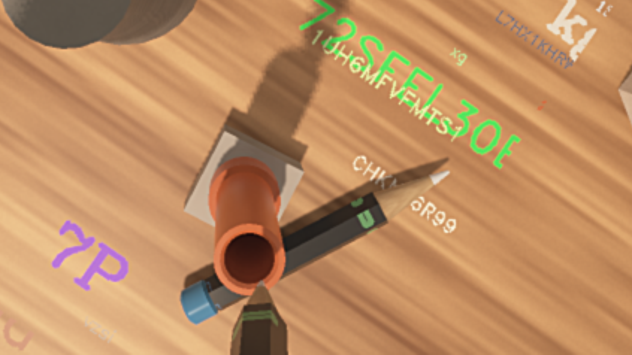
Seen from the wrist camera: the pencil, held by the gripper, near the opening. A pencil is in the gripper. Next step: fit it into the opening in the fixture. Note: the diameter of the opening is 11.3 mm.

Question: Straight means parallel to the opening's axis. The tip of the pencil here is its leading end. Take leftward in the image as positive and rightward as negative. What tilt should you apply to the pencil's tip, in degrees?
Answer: 3.3°

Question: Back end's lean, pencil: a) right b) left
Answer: b

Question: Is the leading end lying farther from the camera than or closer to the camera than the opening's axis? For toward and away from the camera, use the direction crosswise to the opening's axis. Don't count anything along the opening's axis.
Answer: Farther

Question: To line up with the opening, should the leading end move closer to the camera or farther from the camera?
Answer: Closer

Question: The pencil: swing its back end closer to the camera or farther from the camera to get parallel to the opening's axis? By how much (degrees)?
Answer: Farther, 0.6 deg

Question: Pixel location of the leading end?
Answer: [261, 282]

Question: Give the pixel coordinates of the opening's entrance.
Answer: [249, 259]

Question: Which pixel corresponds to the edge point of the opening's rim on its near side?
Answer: [246, 234]

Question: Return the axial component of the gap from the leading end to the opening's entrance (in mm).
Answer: 4.8 mm

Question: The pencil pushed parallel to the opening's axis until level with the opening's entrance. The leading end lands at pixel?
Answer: [260, 274]
